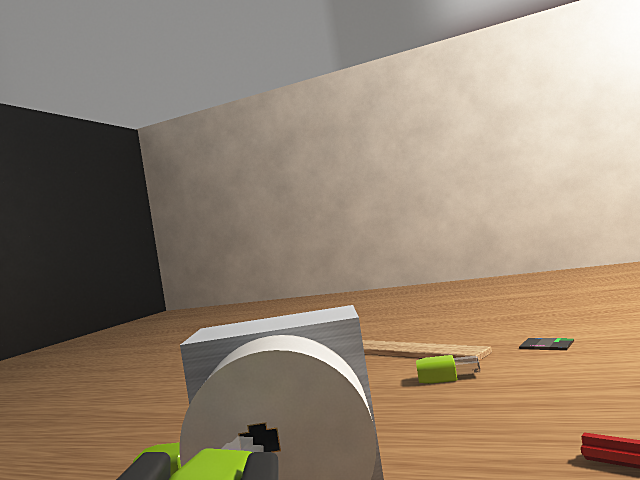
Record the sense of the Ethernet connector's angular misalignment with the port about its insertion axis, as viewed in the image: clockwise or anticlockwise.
clockwise
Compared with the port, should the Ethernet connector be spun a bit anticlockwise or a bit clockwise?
anticlockwise
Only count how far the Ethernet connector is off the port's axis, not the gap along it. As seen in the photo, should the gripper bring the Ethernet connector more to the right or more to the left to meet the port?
It should bring it more to the right.
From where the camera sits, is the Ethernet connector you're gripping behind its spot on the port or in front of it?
Behind
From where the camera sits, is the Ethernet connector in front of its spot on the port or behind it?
behind
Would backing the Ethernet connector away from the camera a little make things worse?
Yes
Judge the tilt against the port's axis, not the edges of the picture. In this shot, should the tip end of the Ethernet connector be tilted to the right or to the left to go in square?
It should be tilted to the left.
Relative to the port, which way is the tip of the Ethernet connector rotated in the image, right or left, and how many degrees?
Right, 11 degrees
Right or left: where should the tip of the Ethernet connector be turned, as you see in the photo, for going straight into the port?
left
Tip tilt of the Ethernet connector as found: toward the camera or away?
As found, the tip is tilted 2° away from the camera.
